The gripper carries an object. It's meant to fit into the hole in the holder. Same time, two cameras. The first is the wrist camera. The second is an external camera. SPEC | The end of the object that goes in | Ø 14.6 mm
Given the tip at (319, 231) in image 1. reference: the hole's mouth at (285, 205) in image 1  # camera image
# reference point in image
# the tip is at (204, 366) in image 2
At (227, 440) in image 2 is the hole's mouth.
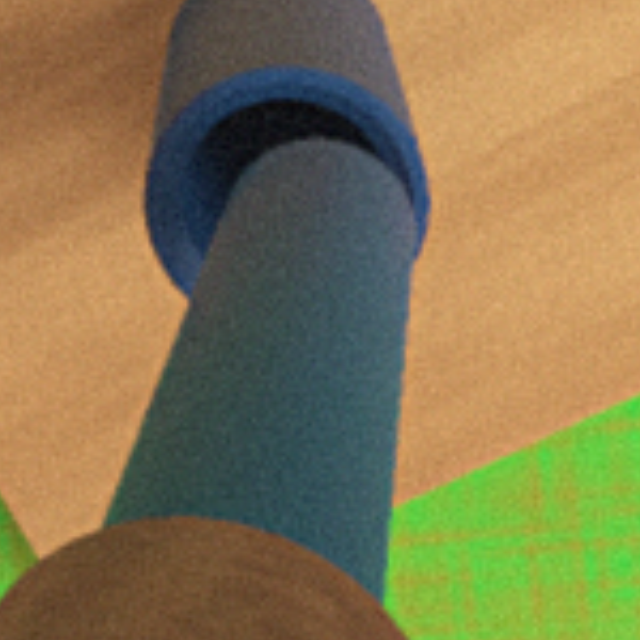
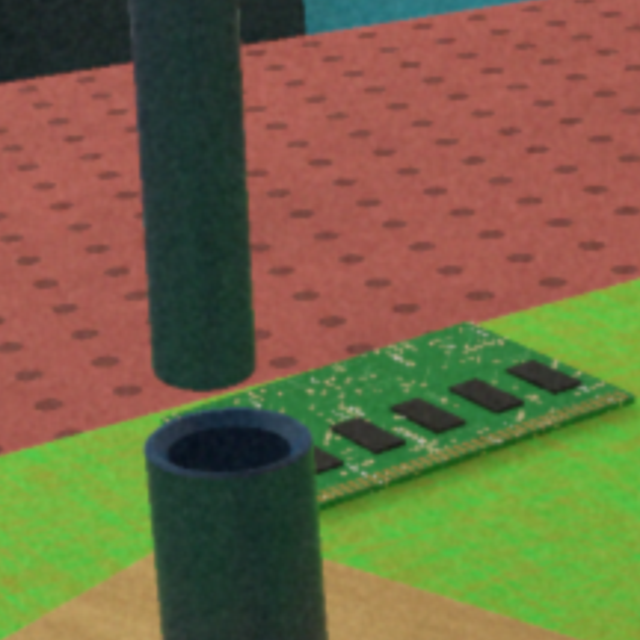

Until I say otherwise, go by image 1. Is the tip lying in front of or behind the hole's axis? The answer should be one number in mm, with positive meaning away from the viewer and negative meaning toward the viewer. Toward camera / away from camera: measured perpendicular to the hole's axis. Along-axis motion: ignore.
-1
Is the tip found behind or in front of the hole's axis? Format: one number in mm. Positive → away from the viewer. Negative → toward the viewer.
-1
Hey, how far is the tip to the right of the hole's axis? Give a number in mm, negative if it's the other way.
2
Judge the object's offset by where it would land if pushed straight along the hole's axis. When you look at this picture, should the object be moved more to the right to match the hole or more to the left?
left
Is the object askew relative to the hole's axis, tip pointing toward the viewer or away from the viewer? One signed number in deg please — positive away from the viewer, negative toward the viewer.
1
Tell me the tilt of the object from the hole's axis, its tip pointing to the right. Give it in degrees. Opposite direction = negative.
6
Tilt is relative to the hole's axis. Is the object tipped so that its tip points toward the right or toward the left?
Its tip points toward the right.
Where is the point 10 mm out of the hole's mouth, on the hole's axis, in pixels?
(288, 248)
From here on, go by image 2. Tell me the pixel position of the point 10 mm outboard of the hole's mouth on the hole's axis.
(222, 373)
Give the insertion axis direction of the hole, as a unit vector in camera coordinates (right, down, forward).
[0.10, 0.97, 0.21]
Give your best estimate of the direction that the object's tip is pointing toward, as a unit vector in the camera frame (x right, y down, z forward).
[0.08, 0.95, 0.32]
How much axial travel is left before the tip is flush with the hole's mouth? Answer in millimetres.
11 mm
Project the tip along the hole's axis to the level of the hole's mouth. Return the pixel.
(210, 436)
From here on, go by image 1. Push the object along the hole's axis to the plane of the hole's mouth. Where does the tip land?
(314, 186)
